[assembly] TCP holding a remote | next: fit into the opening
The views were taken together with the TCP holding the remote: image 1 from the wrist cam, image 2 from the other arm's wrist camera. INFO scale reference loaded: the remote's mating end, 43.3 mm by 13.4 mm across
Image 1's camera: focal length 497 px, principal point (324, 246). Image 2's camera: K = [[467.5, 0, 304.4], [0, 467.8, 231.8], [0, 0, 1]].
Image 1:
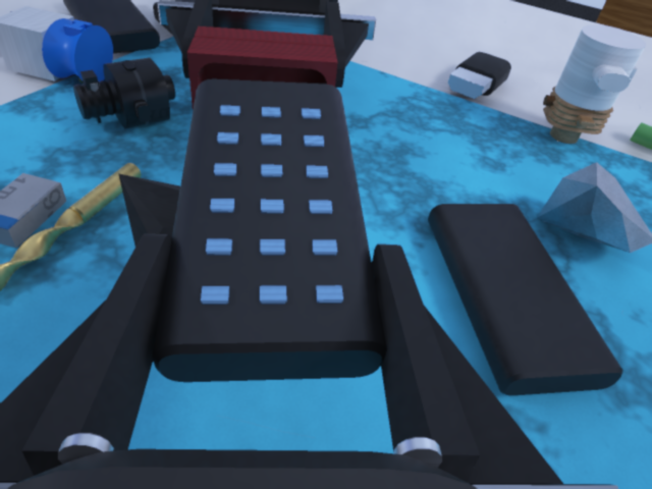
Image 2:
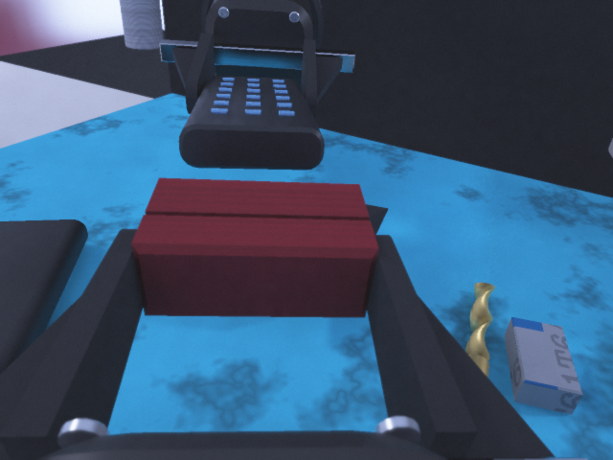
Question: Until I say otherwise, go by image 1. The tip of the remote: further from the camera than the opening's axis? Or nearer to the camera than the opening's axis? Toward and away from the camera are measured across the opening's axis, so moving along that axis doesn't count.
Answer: Nearer

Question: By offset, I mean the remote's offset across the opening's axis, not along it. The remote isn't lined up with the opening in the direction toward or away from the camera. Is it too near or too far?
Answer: Too near

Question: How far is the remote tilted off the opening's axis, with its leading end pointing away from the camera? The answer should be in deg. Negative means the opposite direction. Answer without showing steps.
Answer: -7.9

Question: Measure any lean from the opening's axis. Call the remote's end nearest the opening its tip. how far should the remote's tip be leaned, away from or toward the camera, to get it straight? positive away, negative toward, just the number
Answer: +7.9°

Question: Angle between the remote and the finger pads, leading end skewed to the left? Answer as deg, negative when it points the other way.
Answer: 3.2

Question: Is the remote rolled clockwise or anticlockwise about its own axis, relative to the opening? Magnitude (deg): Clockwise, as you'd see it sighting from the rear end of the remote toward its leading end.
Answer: 0.0°

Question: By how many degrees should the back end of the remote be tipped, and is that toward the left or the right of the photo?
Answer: 2.5°, toward the left.

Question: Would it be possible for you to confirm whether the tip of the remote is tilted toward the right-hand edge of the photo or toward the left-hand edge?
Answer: It is tilted toward the left-hand edge.

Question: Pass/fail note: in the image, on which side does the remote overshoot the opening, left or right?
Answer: Right
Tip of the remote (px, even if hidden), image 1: (270, 99)
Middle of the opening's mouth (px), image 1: (263, 86)
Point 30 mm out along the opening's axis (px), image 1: (259, 127)
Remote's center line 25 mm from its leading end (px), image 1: (270, 151)
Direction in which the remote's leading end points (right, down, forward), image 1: [-0.08, -0.76, 0.65]
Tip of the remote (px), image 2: (252, 149)
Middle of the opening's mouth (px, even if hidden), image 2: (260, 214)
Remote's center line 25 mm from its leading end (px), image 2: (253, 127)
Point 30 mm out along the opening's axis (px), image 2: (263, 162)
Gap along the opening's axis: 25 mm
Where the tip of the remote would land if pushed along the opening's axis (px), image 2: (249, 191)
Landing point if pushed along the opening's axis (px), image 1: (272, 67)
